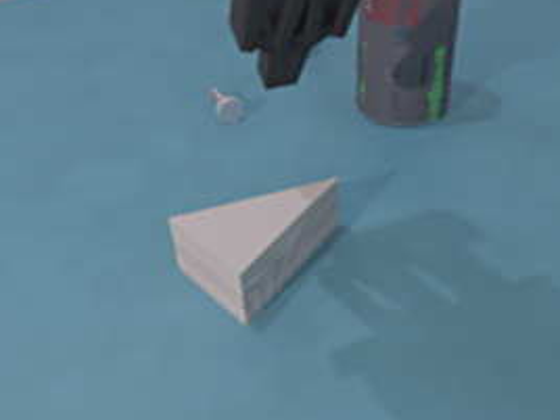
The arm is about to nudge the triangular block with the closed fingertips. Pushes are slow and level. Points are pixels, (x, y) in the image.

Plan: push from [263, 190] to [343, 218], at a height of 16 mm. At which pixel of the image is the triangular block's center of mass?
[254, 245]

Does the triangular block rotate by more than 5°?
Yes.
